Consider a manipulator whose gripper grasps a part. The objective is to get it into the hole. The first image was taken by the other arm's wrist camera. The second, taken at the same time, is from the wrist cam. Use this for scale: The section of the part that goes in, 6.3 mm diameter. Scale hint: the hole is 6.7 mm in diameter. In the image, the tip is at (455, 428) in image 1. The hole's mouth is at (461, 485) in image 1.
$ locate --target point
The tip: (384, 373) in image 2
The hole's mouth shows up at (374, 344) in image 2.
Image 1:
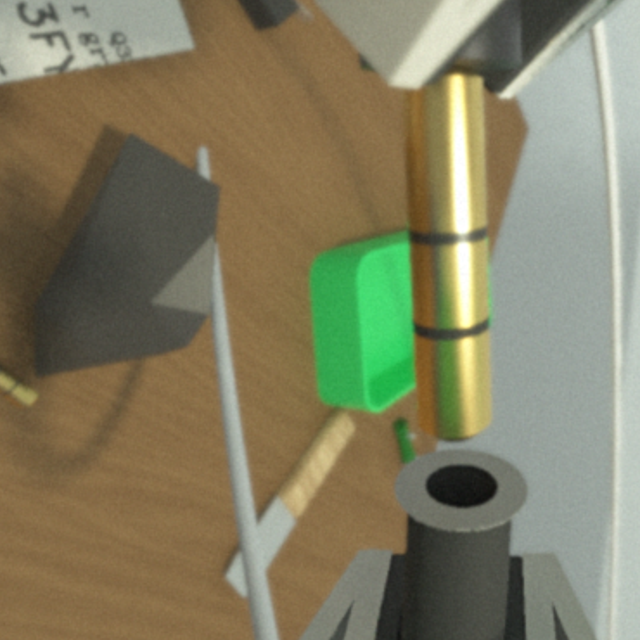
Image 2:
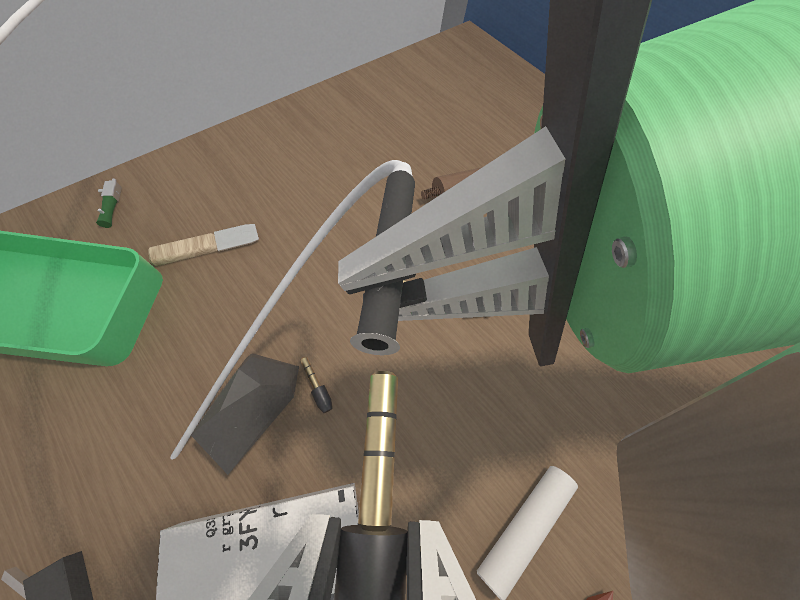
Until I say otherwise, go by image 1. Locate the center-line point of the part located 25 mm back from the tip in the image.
(443, 131)
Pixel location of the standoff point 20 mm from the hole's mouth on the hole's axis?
(474, 271)
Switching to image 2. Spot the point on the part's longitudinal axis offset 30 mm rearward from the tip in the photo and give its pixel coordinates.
(374, 529)
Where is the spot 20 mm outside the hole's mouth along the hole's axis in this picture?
(361, 430)
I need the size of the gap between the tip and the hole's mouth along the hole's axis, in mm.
7.1 mm
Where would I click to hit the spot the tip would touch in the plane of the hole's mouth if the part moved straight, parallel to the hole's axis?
(388, 345)
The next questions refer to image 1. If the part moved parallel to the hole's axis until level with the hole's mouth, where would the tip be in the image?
(450, 507)
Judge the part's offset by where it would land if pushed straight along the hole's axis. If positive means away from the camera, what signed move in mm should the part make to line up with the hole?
+3.1 mm
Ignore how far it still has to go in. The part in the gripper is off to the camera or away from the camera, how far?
To the camera, 3.1 mm.
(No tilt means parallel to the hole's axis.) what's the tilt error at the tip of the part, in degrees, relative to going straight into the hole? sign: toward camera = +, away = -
-2°
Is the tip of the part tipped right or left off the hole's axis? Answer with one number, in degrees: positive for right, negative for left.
+5
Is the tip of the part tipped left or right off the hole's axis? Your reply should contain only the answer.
right
